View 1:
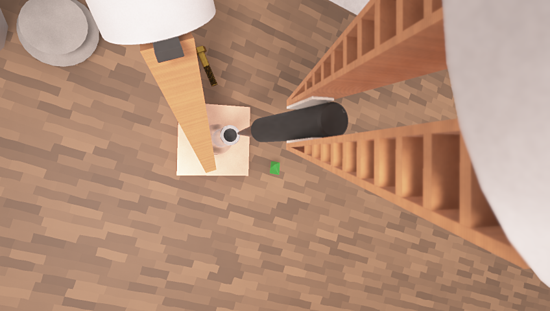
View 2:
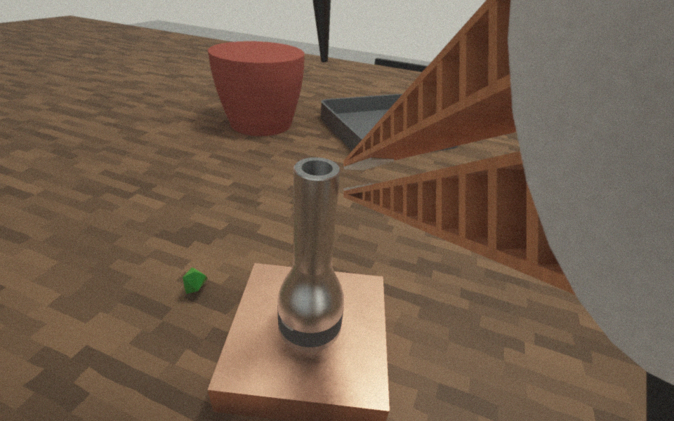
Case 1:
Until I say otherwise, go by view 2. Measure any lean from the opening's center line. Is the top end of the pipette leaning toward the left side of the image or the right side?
Left side
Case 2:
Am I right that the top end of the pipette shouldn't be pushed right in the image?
No
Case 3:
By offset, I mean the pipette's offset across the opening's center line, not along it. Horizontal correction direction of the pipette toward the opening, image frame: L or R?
L
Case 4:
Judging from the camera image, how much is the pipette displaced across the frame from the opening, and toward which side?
0.8 mm toward the right
